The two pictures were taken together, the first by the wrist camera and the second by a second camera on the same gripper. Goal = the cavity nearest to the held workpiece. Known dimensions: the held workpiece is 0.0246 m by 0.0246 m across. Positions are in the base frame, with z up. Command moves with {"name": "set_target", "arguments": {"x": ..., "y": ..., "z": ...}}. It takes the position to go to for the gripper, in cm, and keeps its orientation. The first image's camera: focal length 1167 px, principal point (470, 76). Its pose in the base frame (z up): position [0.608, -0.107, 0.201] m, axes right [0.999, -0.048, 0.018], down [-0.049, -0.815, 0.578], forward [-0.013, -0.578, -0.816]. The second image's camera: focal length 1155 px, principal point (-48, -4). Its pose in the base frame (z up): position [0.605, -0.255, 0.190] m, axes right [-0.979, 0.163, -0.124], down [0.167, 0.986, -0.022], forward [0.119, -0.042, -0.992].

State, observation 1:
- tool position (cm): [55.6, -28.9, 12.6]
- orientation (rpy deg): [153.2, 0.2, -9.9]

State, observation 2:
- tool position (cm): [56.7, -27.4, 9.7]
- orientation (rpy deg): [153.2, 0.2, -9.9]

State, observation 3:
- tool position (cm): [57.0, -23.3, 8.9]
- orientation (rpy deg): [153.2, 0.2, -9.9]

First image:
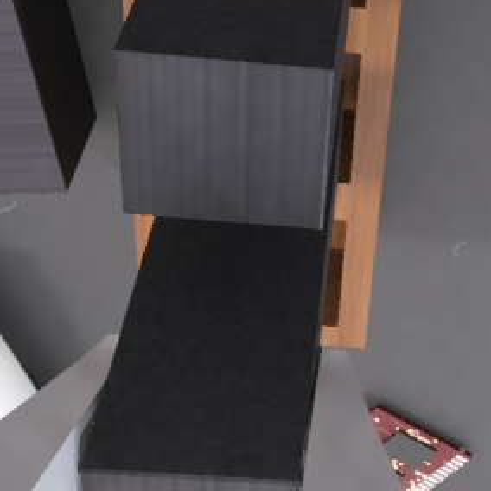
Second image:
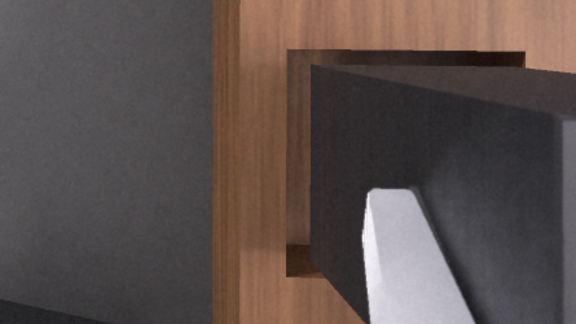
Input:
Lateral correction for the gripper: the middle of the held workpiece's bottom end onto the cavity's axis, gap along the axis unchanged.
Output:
{"name": "set_target", "arguments": {"x": 57.0, "y": -23.2, "z": 8.9}}
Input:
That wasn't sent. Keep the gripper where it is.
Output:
{"name": "set_target", "arguments": {"x": 57.0, "y": -23.3, "z": 8.9}}
